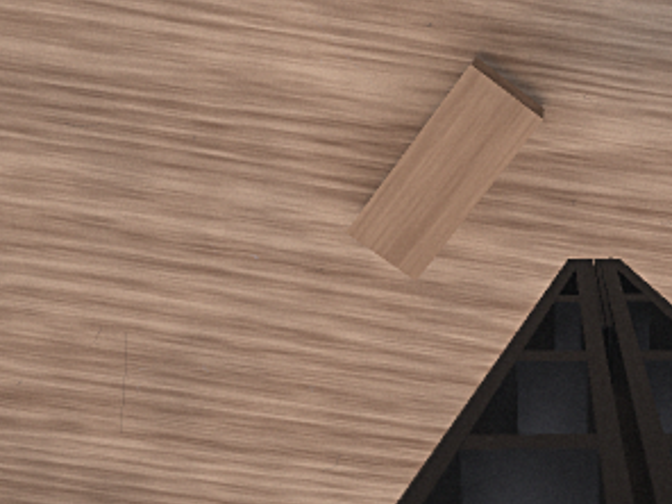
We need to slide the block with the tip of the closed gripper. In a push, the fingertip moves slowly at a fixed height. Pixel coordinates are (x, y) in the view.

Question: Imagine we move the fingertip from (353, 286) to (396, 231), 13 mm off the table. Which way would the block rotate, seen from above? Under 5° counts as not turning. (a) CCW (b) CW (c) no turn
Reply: c
